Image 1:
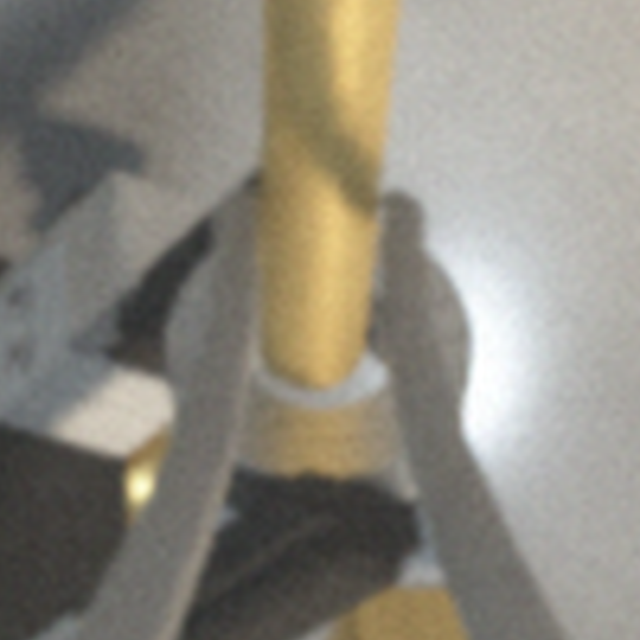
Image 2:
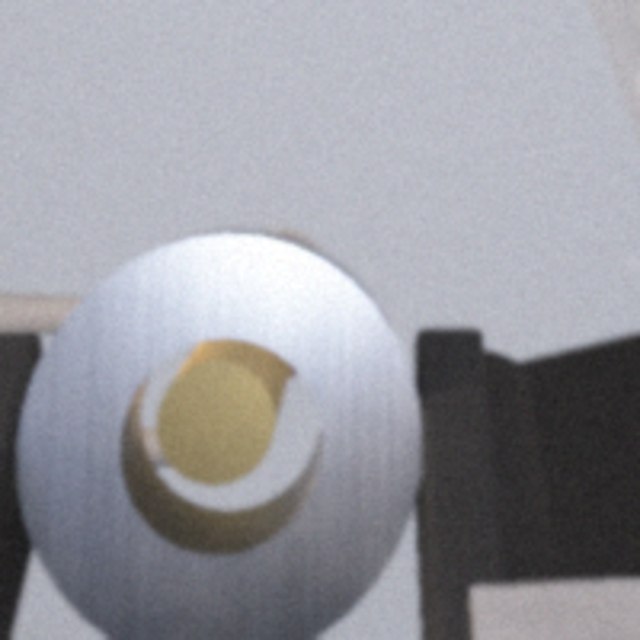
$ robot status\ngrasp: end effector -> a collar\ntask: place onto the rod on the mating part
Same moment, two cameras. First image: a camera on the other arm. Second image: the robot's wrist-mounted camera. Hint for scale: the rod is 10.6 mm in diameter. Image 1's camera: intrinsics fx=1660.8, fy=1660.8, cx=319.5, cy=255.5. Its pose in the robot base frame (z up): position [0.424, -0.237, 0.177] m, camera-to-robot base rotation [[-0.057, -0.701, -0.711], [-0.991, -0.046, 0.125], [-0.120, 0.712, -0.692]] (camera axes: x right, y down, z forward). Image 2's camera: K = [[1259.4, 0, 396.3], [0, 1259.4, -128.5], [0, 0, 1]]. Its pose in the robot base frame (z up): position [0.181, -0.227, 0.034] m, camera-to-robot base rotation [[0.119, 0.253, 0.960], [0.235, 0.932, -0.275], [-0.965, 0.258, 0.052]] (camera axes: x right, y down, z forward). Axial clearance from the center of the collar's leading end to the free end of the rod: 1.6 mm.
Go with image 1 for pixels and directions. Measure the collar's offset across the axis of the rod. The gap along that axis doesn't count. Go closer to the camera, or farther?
Closer.
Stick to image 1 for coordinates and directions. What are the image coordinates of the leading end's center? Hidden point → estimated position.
(320, 340)
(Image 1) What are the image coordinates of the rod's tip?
(311, 345)
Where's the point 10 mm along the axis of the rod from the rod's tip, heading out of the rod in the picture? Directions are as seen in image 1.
(308, 398)
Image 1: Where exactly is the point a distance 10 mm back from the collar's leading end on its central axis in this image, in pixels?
(320, 389)
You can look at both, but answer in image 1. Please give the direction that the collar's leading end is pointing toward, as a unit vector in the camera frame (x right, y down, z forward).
[0.00, -0.57, -0.82]
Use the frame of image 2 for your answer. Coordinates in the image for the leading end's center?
(232, 412)
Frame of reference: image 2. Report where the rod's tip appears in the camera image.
(215, 422)
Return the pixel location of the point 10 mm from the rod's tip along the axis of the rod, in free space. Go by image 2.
(201, 453)
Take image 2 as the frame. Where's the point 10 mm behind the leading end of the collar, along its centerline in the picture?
(224, 437)
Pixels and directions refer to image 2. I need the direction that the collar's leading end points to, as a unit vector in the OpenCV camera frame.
[-0.06, 0.22, 0.97]
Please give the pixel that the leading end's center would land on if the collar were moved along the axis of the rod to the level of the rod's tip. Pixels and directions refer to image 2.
(234, 408)
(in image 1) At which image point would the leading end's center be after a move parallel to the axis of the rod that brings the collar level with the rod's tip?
(321, 331)
